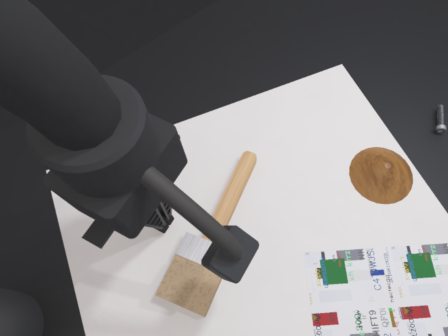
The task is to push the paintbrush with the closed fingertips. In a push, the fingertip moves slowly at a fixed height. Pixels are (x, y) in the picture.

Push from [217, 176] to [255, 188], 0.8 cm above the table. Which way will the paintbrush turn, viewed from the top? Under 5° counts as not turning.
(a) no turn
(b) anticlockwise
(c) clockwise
c
